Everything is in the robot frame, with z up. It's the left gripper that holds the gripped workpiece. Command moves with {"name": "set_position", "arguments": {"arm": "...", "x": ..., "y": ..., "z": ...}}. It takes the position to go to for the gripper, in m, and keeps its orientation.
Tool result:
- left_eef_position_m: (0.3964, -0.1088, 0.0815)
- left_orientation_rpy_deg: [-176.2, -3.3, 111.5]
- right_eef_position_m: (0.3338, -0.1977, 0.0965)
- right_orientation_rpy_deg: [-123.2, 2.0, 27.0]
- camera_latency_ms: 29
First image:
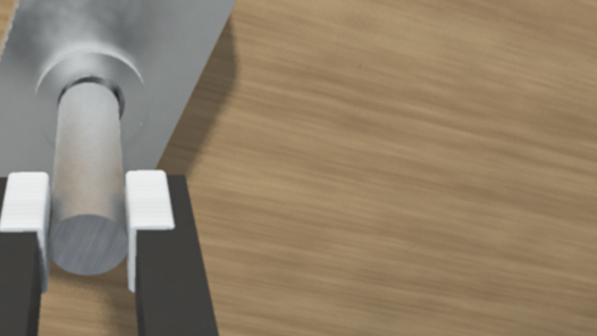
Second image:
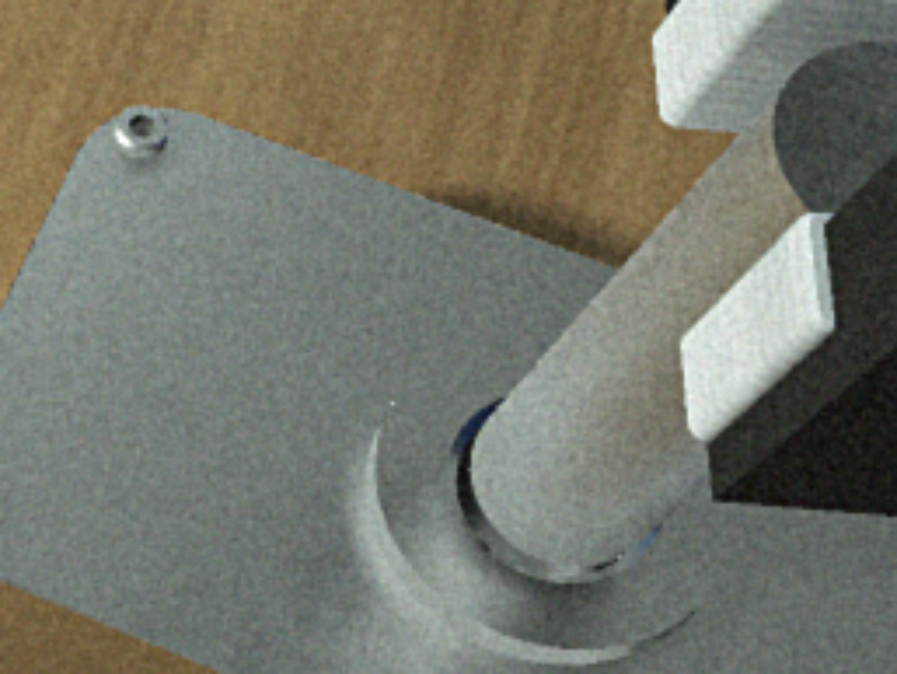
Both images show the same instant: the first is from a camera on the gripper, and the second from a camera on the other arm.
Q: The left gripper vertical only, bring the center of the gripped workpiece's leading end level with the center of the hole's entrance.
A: {"name": "set_position", "arguments": {"arm": "left", "x": 0.3964, "y": -0.1088, "z": 0.0782}}
